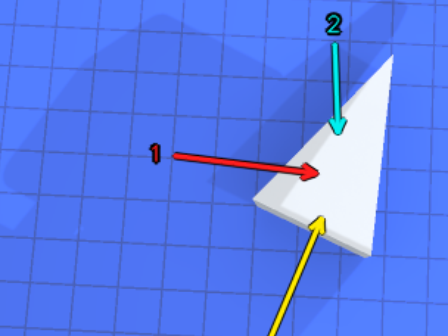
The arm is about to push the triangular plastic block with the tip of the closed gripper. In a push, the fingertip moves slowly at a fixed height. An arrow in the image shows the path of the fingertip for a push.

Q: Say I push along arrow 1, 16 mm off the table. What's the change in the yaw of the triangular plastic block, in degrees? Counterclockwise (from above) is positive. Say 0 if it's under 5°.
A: 18
